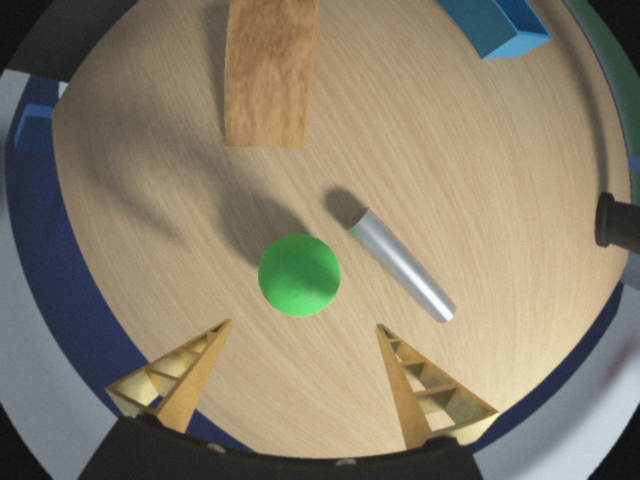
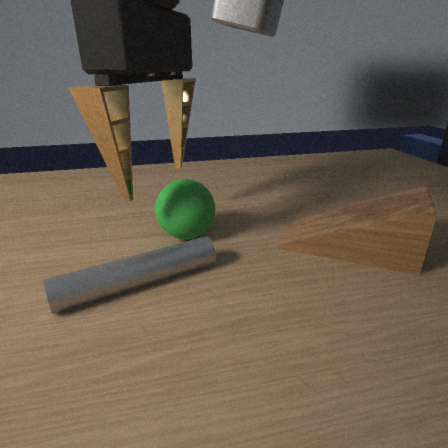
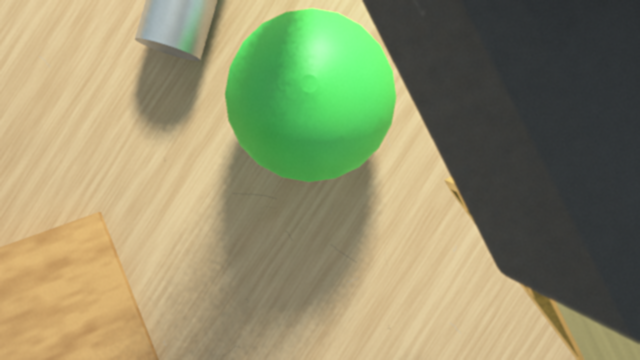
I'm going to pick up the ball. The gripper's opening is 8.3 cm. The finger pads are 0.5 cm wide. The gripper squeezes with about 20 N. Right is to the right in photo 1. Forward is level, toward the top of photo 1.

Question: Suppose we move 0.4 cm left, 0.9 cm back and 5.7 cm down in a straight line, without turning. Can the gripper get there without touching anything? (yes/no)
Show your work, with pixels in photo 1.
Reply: Path of the gripper's tip: (302, 328) to (303, 296)
Height above the table: 4.8 cm to -0.8 cm
After 5.0 cm, a finger hits the table at (362, 296).
Answer: no
